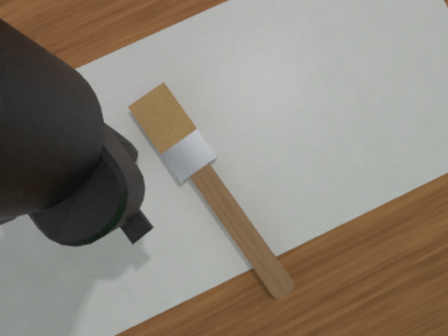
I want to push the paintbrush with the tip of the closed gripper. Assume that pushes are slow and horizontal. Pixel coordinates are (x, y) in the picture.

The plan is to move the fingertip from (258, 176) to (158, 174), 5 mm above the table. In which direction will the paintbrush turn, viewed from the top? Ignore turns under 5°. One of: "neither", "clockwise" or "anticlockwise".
neither
